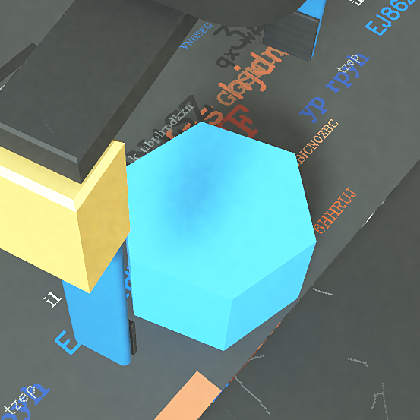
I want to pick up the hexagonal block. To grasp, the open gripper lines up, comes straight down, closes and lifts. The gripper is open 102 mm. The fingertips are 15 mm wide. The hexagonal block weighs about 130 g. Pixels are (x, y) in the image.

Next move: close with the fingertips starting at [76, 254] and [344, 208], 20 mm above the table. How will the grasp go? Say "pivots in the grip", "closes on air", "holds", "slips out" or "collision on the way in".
holds
